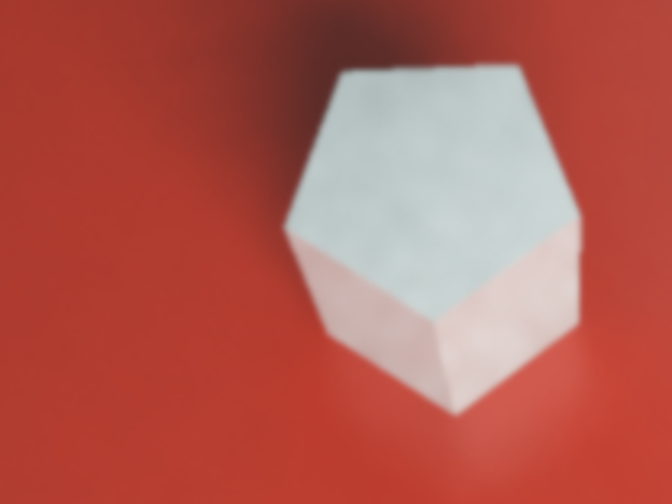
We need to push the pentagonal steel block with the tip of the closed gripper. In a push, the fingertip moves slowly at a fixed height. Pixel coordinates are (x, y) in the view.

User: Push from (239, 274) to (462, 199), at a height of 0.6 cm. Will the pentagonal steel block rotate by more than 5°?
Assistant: Yes
